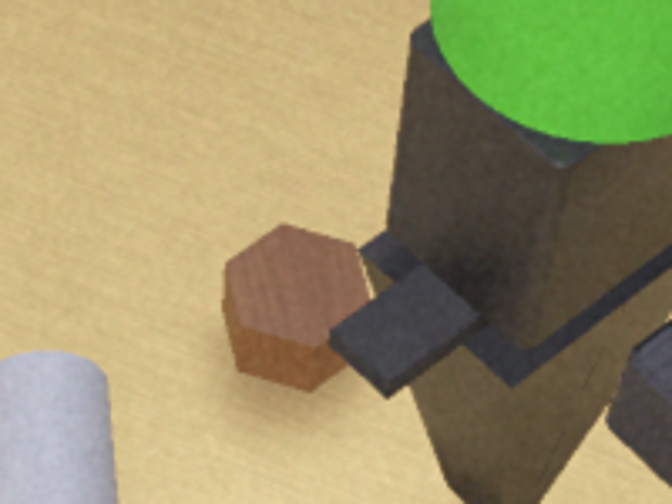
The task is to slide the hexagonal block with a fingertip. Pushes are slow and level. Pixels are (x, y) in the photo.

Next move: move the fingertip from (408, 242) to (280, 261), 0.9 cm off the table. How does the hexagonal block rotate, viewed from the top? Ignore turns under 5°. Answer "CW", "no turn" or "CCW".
CCW
